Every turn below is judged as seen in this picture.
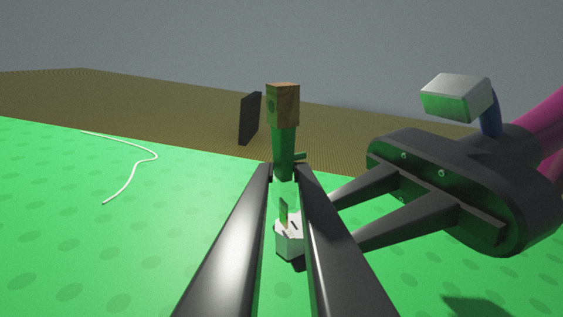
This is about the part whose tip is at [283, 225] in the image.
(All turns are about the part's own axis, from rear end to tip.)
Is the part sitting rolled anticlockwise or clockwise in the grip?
anticlockwise
